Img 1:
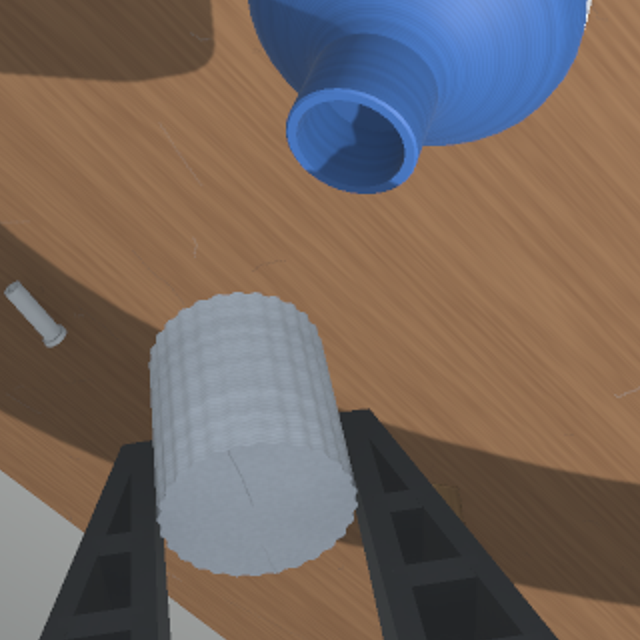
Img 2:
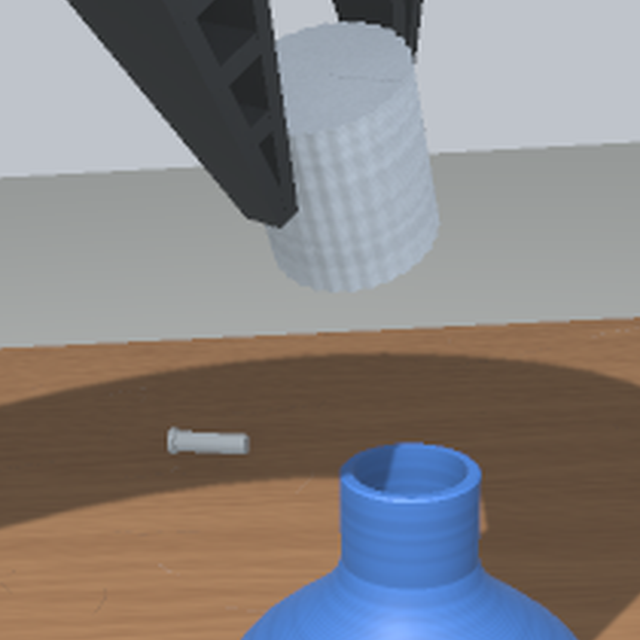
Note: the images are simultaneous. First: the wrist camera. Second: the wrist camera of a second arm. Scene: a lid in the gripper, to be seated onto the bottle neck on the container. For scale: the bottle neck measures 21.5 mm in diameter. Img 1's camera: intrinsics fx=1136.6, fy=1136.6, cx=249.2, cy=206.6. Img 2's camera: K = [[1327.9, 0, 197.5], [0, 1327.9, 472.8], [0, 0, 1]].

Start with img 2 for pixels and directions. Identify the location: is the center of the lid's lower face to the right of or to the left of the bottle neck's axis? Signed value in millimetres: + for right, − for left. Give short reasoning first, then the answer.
Leading end at x=355, y=234, bottle neck at x=409, y=470
Gap along the axis ≈ 32.6 mm
Pushed straight on, it lands at x=357, y=427
Its miss has a component of 51.4 px left
Scale that way ≈ 6.31 px/mm
Offset = 51.4 / 6.31 = 8.1 mm
Answer: -8.1
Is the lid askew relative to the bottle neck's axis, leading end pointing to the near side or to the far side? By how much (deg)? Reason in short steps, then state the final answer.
If it were straight, the lid would be seen about 76° from end-on
It's seen about 50° from end-on
Its tail end leans 76 - 50 = 26° to the near side, so its leading end points to the far side
Answer: 26 degrees to the far side
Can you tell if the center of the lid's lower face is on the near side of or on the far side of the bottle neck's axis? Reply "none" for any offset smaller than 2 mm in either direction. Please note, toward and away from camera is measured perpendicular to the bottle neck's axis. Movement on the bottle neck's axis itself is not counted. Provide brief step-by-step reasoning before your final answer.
Img 2: leading end at x=355, y=234, bottle neck at x=409, y=470
Img 1: leading end at x=236, y=359, bottle neck at x=349, y=144
Let g be the gap along the axis, d the offset away from img 2's camera, and s the offset to the right in img 2
s ≈ -8.2 mm
In img 2 it looks 36.8 mm out along the axis: 0.91 g + 0.41 d + 0.01 s = 36.8
In img 1 it looks -3.1 mm across the axis (right is positive): -0.56 d - 0.83 s = -3.1
Solving: g = 32.6 mm, d = 17.7 mm
Answer: Far side
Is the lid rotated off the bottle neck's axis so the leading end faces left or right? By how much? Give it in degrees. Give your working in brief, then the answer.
Leading end at x=355, y=234
20 mm back along its center line: x=331, y=129
If it were straight, that would be at x=353, y=103
The difference has a component of 20.8 px left
At about 6.82 px/mm, that's 20.8 / 6.82 = 3.0 mm
Its tail end leans asin(3.0 / 20) = 9° that way, so its leading end points right
Answer: 9 degrees right
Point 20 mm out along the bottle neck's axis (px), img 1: x=312, y=232
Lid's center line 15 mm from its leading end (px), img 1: x=246, y=432
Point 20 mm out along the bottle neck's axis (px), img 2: x=410, y=346
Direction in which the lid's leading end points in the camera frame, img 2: [0.26, 0.63, 0.73]
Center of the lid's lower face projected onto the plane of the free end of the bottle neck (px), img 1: x=301, y=212
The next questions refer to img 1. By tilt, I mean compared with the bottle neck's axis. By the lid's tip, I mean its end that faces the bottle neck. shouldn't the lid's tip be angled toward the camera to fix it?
yes
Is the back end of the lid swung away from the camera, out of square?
No
